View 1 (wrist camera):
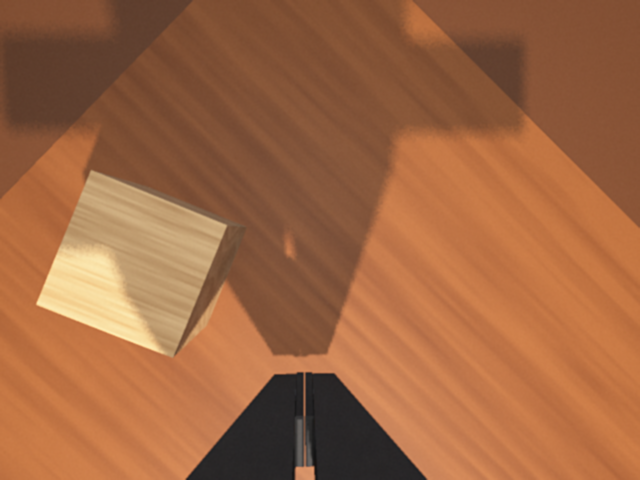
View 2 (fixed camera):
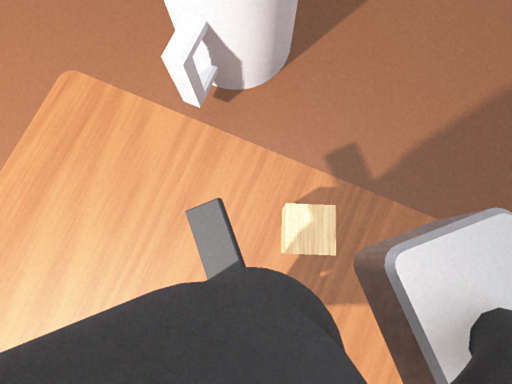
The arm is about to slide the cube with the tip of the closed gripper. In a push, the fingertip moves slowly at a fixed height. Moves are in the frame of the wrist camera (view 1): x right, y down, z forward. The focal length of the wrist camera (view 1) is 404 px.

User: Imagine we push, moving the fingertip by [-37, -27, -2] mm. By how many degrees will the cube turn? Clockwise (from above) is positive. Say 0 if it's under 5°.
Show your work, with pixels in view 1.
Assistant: The push goes from [304, 393] to [149, 280].
In view 1, it goes mostly left.
The center of mass is at [158, 259].
The push's line passes below the center of mass.
Pushing left, below the center of mass, turns it clockwise.
Answer: 54
